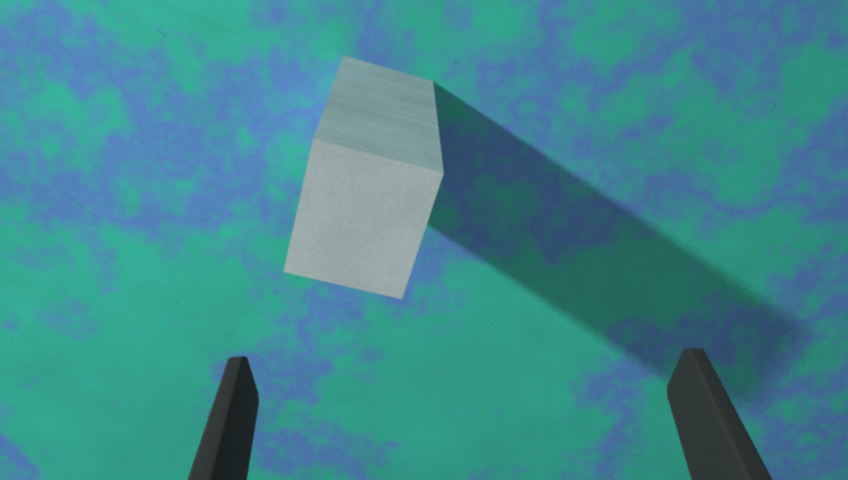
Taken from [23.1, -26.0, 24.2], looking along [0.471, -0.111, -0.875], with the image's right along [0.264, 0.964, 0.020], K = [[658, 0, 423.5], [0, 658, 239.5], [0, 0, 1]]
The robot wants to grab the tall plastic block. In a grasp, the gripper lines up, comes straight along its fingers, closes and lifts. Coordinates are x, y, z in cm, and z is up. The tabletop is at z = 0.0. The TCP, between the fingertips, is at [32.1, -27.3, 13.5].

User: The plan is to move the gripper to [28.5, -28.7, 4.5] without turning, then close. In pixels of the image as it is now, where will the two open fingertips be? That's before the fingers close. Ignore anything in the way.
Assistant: [227, 100] and [516, 96]

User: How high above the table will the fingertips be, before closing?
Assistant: 4.5 cm

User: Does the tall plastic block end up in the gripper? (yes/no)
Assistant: yes

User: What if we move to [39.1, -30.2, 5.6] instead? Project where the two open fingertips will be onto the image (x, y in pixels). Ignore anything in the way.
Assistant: [299, 391] and [537, 386]
